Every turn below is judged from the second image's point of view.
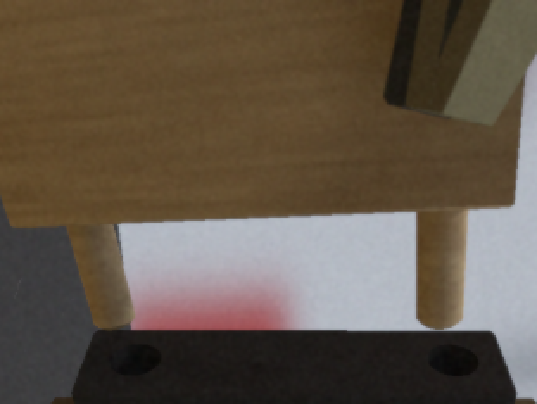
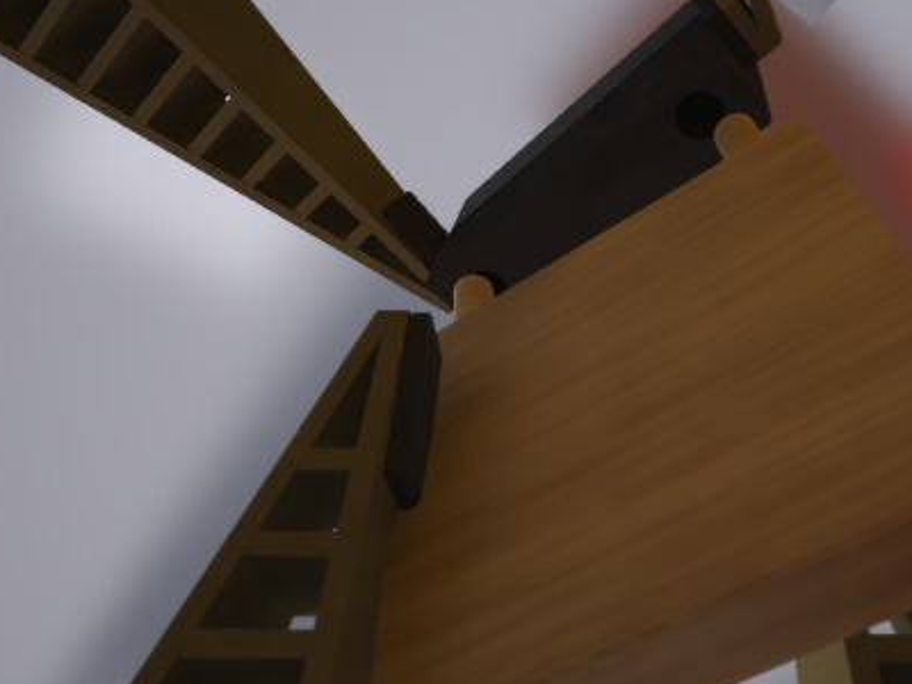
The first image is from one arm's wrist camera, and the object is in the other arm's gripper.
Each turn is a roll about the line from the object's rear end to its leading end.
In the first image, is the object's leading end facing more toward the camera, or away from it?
Away
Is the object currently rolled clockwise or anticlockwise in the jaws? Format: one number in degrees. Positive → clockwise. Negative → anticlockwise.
-32
